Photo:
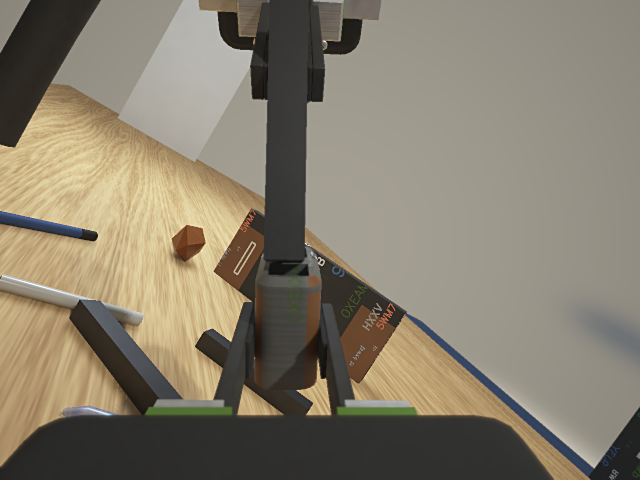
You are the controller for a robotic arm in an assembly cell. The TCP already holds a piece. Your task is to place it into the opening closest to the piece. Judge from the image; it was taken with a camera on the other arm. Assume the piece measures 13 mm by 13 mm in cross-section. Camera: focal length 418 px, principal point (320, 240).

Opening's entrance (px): (288, 269)
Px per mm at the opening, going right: 3.0
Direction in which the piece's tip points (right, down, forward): [-0.01, 1.00, -0.09]
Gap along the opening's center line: 2 mm
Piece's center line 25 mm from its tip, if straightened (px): (286, 186)

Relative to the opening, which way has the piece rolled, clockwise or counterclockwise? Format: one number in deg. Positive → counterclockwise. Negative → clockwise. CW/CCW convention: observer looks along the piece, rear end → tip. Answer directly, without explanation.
0.0

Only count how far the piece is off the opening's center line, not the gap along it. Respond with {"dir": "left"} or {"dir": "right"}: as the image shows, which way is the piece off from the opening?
{"dir": "left"}

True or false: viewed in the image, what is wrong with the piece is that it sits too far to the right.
False

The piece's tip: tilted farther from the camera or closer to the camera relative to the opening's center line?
Closer

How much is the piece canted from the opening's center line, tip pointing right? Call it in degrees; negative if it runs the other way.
0.5
